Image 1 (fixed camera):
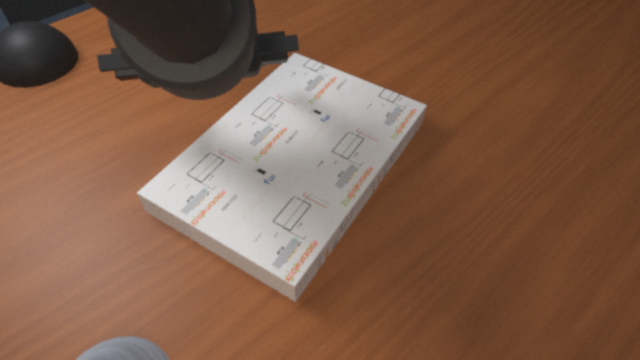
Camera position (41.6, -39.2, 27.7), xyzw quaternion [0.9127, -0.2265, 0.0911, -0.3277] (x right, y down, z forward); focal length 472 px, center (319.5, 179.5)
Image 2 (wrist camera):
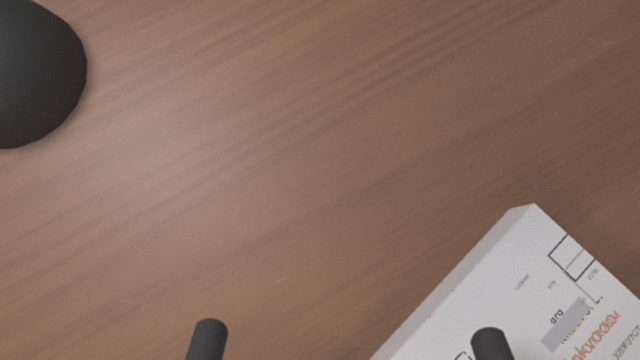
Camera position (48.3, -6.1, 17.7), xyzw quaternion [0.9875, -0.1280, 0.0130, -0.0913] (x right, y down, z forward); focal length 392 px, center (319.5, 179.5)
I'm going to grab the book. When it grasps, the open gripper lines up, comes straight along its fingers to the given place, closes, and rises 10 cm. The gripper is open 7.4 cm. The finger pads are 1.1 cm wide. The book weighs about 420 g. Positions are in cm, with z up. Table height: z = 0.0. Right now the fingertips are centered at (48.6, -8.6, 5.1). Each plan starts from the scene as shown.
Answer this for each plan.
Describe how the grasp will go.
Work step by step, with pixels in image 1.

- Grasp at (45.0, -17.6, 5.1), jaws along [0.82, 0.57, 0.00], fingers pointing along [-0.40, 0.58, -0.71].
Open fingertips: (164, 196) and (233, 121)
Their height above the table: 5.1 cm
Way in: clear.
Between the pads: nothing. They close 3.7 cm to the side of it.
Answer: The fingers miss it, and close on air.

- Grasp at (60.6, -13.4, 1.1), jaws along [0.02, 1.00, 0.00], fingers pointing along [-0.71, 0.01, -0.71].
Open fingertips: (345, 72) and (389, 122)
Their height above the table: 1.1 cm
Way in: a finger hits the book at (413, 109).
Answer: A finger hits the book on the way in.
